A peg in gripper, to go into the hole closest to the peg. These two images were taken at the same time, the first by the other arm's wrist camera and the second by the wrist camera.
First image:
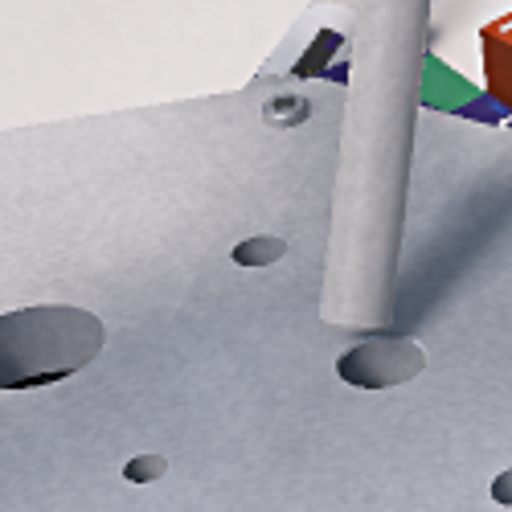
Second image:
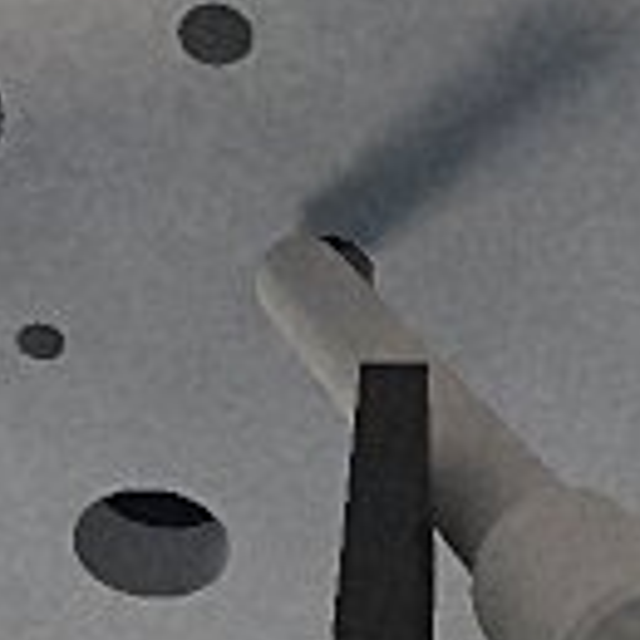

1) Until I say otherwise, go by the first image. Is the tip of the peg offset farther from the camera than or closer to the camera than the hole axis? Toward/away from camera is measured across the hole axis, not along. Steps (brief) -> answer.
The first image: tip at (354, 328), hole at (382, 360)
The second image: tip at (297, 276), hole at (324, 277)
Let g be the gap along the axis, d the offset away from the first image's camera, and s the offset to the right in the first image
s ≈ -1.9 mm
In the first image it looks 3.0 mm out along the axis: 0.81 g + 0.58 d = 3.0
In the second image it looks 0.2 mm out along the axis: 0.66 g - 0.75 d + 0.01 s = 0.2
Solving: g = 2.4 mm, d = 1.8 mm
So: farther

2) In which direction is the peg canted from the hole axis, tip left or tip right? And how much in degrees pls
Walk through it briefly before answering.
Tip at (354, 328)
20 mm back along its center line: (384, 86)
If it were straight, that would be at (325, 120)
The difference has a component of 63.0 px right
At about 12.55 px/mm, that's 63.0 / 12.55 = 5.0 mm
Its tail end leans asin(5.0 / 20) = 14° that way, so its tip points left
So: 14° left

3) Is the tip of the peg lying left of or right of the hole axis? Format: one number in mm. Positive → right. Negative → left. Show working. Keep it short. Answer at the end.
Tip at (354, 328), hole at (382, 360)
Gap along the axis ≈ 2.4 mm
Pushed straight in, it lands at (357, 351)
Its miss has a component of 22.9 px left
Scale that way ≈ 12.32 px/mm
Offset = 22.9 / 12.32 = 1.9 mm
So: -1.9

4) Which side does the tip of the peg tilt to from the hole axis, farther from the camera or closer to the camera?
closer
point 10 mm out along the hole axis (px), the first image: (368, 259)
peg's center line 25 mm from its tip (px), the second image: (392, 385)
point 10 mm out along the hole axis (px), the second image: (311, 379)
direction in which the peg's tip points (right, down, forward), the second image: [-0.32, -0.08, 0.94]
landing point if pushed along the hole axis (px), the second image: (300, 253)

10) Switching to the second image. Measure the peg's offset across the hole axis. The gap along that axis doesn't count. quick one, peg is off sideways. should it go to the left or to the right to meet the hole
to the right

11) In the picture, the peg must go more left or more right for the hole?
More right
